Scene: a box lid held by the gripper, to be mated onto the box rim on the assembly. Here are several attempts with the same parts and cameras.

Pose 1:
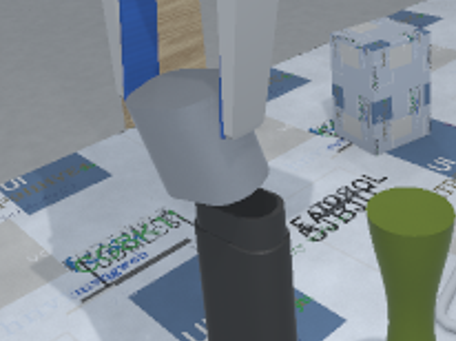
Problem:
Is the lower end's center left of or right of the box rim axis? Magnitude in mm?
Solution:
6.0 mm left
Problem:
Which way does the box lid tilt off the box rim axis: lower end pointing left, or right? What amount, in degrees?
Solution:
16° right
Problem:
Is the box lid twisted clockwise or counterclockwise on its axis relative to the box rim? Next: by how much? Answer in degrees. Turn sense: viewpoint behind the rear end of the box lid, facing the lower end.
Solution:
0°
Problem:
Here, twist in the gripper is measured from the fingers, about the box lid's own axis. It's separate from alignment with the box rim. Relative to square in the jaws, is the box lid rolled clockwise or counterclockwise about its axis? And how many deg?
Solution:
2° counterclockwise
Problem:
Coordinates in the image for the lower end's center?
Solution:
(216, 179)
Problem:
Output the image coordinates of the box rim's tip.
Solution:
(238, 197)

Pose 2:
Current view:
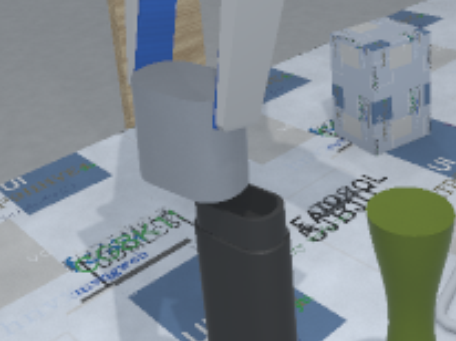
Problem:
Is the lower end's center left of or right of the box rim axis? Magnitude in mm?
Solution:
13.1 mm left
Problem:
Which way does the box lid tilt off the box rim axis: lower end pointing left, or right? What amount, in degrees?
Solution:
2° left
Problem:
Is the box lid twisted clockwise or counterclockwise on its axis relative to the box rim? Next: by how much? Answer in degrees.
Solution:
3° counterclockwise
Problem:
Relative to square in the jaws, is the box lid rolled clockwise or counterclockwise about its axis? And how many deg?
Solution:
10° counterclockwise
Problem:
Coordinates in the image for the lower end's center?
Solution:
(193, 175)
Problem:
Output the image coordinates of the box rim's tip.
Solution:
(238, 197)

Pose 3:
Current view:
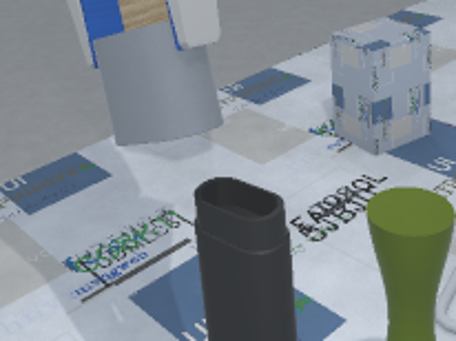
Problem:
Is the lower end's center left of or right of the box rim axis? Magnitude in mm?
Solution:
18.9 mm left
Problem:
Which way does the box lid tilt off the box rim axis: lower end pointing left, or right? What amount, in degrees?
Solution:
7° right
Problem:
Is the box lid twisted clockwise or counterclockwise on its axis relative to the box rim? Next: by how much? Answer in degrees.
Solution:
3° counterclockwise
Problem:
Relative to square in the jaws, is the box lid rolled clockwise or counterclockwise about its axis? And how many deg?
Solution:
1° counterclockwise
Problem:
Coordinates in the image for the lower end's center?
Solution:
(169, 134)
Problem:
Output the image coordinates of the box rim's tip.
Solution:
(238, 197)

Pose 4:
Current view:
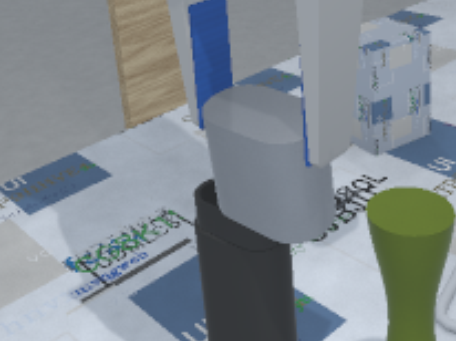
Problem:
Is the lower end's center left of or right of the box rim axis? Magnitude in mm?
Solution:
11.1 mm right
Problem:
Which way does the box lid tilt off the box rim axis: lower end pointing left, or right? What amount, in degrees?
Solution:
3° right
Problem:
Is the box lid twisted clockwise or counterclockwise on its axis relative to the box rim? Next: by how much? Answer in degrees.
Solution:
2° clockwise
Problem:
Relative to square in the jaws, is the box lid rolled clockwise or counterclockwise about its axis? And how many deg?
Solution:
0°
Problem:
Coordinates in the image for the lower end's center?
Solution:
(275, 207)
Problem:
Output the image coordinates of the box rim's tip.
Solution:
(238, 197)

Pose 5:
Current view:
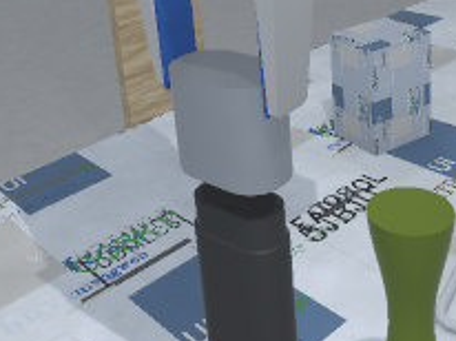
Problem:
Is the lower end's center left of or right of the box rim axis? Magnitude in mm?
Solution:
0.0 mm
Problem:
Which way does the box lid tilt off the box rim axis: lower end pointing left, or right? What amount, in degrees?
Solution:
0°
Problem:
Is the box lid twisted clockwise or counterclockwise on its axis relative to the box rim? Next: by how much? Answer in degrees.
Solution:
0°
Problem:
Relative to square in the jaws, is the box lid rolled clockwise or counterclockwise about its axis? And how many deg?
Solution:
0°
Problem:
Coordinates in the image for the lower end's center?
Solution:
(235, 168)
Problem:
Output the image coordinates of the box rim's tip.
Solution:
(238, 197)

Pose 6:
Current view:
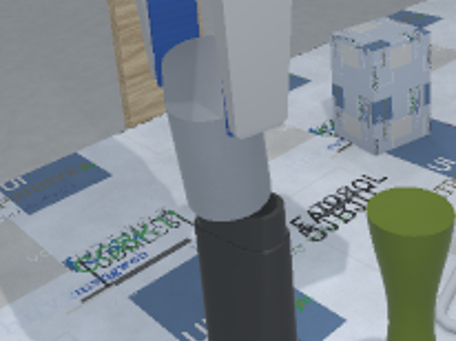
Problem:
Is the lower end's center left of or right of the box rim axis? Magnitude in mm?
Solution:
2.9 mm left
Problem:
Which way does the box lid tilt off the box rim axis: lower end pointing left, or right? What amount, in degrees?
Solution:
4° right
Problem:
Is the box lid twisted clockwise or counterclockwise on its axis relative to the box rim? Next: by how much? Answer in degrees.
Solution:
44° clockwise
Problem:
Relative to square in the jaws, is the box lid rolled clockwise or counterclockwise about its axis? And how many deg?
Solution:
26° clockwise
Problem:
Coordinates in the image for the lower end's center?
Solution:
(225, 171)
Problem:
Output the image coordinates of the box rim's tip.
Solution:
(238, 197)

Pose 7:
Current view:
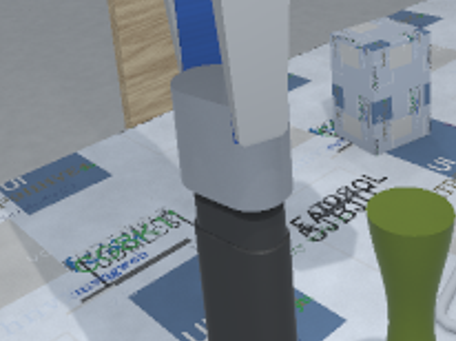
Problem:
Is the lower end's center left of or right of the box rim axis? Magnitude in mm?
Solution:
0.2 mm left
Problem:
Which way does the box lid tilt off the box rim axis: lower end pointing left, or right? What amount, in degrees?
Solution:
0°
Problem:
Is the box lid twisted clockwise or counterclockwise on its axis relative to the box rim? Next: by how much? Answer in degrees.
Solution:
0°
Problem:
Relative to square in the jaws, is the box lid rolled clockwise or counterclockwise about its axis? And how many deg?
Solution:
26° counterclockwise
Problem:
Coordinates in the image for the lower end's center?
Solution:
(235, 182)
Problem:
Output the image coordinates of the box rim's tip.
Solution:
(238, 197)

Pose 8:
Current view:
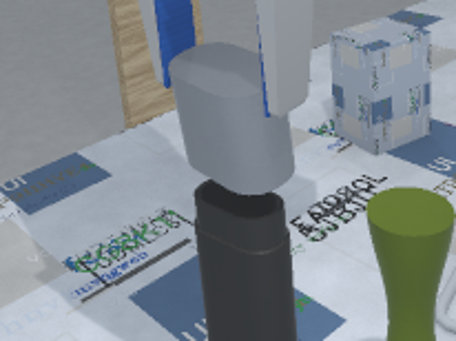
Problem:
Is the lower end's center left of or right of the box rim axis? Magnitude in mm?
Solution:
1.6 mm right
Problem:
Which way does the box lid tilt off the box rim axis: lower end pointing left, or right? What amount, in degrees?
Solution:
4° right
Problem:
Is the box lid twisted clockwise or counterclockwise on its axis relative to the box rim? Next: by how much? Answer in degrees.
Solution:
8° clockwise
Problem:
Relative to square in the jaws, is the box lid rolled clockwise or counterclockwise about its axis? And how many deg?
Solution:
8° clockwise
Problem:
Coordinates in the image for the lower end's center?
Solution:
(239, 161)
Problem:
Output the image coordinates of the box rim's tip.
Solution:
(238, 197)
